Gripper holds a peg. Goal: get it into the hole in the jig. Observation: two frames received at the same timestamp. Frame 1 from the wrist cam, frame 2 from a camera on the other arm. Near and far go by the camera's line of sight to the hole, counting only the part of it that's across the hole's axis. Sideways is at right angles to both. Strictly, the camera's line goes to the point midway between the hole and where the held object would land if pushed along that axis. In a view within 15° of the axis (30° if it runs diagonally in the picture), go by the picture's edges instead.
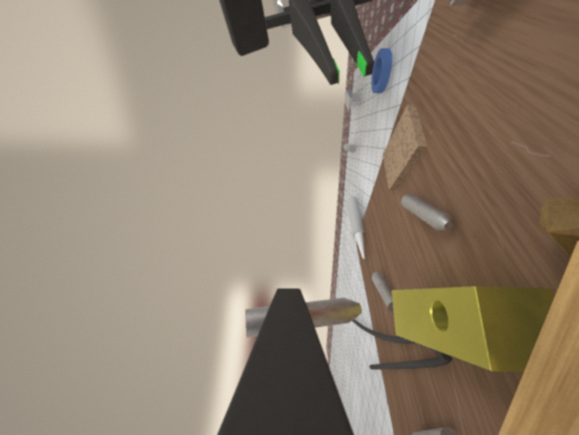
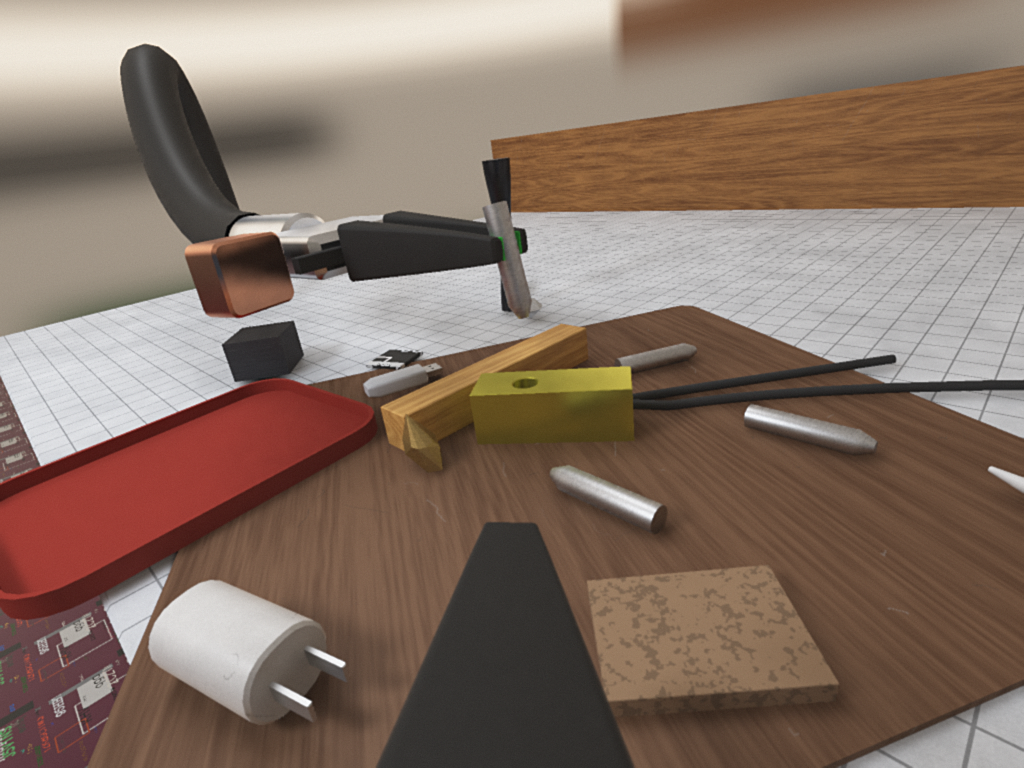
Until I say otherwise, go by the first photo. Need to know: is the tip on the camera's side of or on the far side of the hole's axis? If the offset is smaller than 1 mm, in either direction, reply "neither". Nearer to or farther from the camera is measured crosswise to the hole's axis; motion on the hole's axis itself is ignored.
far side
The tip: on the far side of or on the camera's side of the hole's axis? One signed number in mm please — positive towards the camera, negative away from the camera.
-4
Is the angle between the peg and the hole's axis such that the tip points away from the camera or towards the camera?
away
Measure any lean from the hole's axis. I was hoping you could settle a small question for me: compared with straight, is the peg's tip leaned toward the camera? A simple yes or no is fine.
No
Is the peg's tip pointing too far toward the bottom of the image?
No
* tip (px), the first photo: x=359, y=308
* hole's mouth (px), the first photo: x=438, y=316
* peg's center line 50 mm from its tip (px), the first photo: x=255, y=321
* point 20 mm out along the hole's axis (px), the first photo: x=395, y=315
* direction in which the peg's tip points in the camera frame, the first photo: [0.98, -0.05, 0.18]
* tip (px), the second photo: x=523, y=317
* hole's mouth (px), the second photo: x=525, y=382
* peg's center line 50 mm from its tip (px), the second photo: x=496, y=213
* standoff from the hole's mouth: 36 mm
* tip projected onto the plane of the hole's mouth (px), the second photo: x=531, y=384
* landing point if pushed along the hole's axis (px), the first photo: x=433, y=310
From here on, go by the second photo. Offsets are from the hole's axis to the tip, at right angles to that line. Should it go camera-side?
No.
